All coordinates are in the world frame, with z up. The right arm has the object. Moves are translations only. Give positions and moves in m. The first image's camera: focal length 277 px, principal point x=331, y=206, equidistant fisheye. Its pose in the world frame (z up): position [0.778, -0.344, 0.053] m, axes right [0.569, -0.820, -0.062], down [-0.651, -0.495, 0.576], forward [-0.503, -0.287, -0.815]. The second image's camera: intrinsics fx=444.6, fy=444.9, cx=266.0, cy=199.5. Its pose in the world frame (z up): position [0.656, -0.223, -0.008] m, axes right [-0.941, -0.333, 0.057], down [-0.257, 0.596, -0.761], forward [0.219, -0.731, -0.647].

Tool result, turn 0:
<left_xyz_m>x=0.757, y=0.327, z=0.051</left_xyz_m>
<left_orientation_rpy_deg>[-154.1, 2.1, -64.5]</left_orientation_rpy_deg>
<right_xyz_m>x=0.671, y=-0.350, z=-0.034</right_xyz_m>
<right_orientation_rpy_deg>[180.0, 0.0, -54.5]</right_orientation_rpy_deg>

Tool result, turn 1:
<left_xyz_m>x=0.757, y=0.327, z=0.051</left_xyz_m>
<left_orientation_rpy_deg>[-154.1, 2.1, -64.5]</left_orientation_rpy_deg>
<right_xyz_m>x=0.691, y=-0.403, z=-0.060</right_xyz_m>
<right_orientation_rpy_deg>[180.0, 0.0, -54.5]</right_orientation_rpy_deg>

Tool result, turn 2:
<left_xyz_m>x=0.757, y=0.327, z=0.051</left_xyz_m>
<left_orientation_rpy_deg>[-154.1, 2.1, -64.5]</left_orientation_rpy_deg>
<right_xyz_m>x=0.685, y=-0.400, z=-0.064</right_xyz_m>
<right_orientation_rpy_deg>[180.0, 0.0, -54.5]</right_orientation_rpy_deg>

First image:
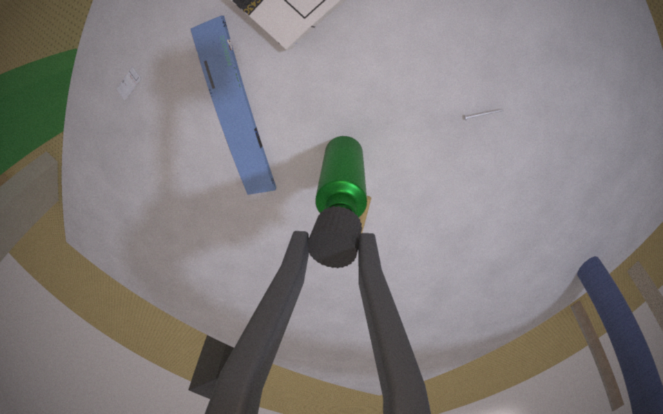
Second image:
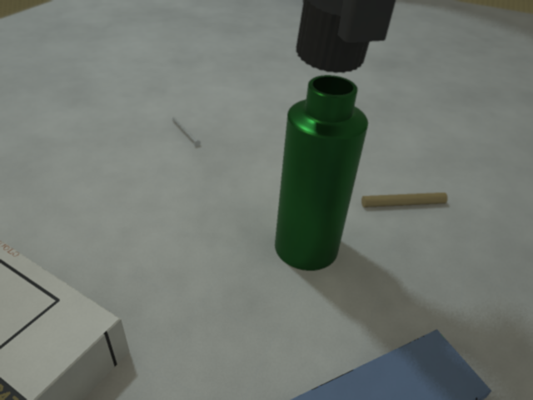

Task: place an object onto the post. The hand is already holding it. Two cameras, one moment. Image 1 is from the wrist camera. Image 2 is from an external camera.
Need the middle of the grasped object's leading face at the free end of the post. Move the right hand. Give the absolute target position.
x=0.682, y=-0.402, z=-0.079
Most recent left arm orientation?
[-154.1, 2.1, -64.5]
